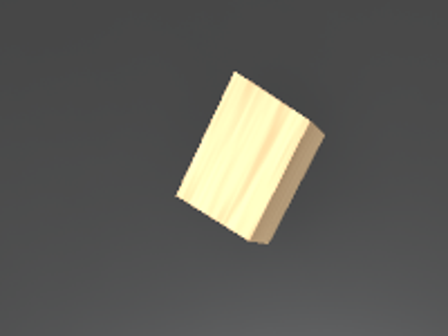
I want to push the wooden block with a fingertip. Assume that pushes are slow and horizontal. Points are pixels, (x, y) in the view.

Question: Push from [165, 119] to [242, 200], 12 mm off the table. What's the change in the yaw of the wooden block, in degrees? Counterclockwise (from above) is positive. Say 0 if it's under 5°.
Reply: 42
